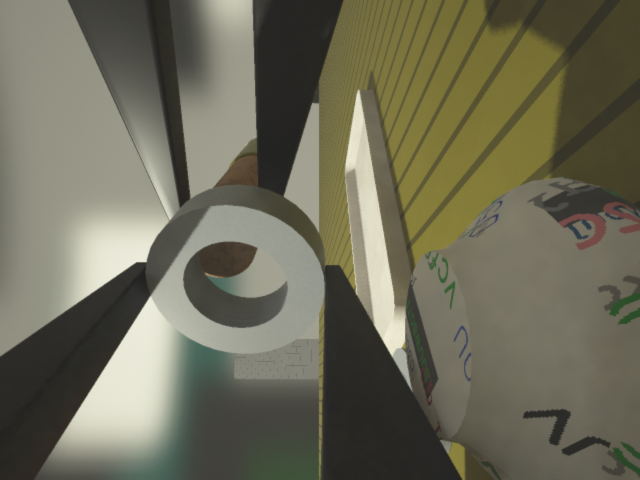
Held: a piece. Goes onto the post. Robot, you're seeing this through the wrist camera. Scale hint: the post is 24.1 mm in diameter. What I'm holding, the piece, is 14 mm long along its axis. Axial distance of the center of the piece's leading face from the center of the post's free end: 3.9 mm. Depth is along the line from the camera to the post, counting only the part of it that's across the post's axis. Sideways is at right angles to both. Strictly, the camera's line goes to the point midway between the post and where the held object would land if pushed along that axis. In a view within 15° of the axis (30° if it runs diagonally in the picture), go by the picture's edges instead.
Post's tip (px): (215, 247)
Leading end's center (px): (245, 259)
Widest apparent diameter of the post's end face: 67 px
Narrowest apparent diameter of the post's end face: 56 px
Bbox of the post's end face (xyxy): [182, 217, 248, 275]
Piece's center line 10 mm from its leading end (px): (239, 278)
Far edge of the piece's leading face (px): (217, 314)
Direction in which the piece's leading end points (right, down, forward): [0.02, -0.47, 0.88]
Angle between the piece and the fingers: 0 degrees
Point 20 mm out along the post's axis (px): (195, 283)
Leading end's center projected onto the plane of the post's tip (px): (248, 253)
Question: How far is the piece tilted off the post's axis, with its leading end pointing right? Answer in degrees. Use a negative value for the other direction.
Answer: -1
